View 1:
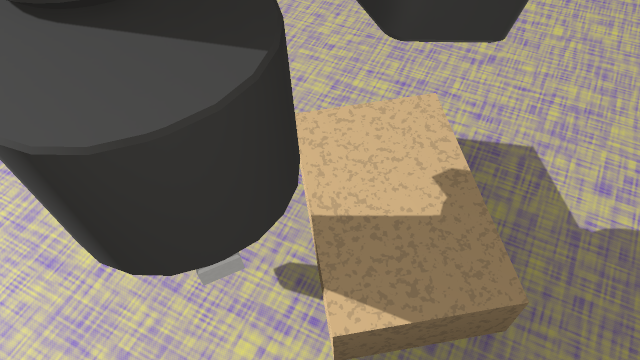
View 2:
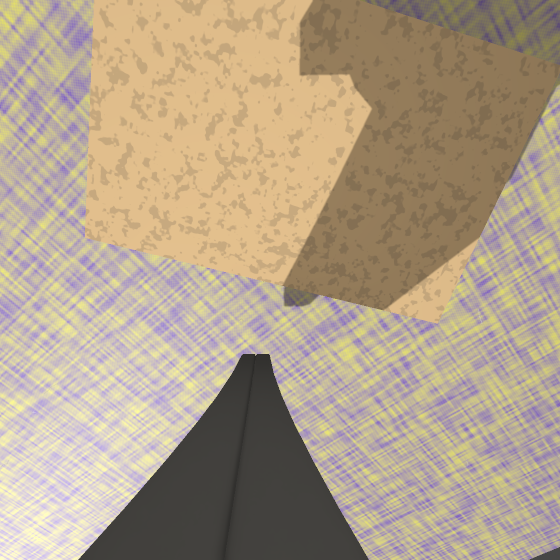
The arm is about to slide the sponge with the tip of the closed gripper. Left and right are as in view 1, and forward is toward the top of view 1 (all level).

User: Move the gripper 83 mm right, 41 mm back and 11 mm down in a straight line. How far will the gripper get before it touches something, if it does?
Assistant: About 36 mm
